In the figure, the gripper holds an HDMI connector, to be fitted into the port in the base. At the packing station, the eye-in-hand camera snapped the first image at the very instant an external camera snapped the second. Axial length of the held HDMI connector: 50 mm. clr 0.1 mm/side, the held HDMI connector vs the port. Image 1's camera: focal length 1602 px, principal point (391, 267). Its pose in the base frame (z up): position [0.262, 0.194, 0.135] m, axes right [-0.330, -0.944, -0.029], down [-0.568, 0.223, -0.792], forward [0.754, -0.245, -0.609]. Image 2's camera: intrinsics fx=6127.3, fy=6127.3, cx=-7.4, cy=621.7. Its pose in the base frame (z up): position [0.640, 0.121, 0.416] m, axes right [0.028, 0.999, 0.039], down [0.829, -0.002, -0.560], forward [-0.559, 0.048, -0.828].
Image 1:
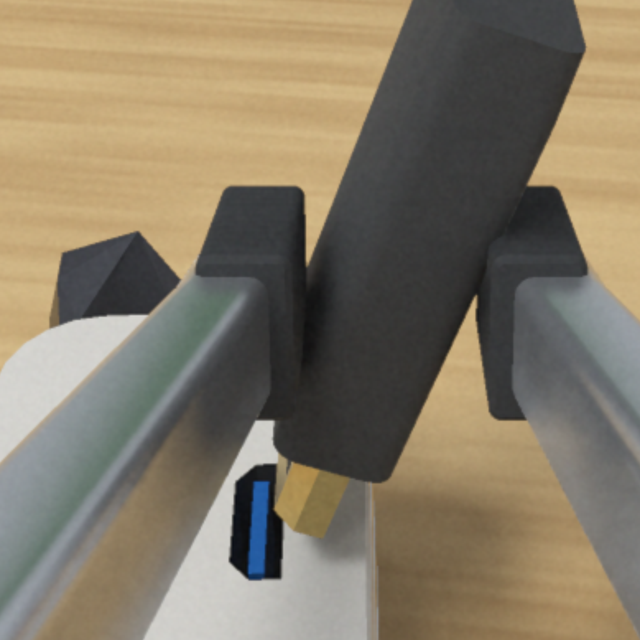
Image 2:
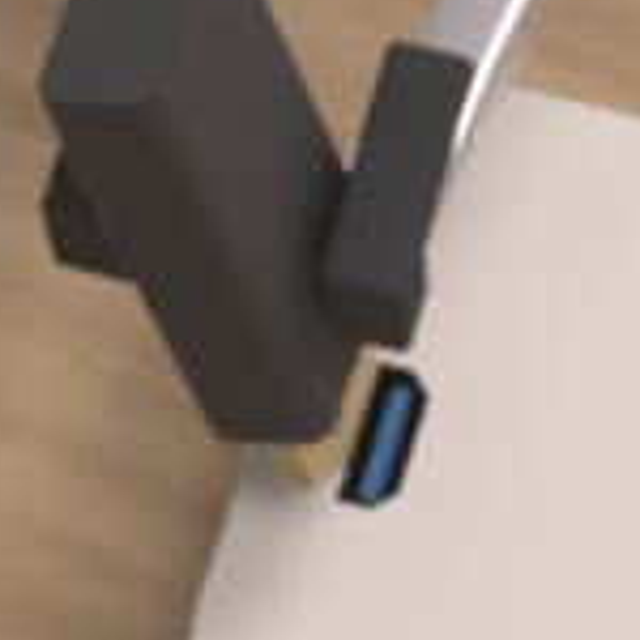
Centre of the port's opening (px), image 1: (258, 519)
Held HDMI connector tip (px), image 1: (300, 480)
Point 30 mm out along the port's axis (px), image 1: (227, 253)
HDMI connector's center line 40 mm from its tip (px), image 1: (461, 103)
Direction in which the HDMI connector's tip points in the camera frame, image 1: [-0.34, 0.79, 0.51]
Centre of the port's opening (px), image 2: (386, 437)
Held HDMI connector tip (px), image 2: (335, 416)
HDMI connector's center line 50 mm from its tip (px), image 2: (131, 6)
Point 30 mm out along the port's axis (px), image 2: (423, 200)
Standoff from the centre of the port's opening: 3 mm
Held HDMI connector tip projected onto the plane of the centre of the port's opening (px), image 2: (332, 440)
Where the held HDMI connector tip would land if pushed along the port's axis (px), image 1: (302, 505)
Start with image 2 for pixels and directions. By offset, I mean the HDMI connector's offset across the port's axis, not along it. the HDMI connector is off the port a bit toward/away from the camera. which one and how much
toward, 1 mm
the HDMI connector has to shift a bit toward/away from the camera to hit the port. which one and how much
away, 1 mm
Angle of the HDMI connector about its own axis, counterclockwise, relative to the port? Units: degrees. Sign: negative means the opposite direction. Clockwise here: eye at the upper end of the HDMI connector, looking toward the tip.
-1
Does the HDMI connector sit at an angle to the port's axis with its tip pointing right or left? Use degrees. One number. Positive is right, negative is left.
22
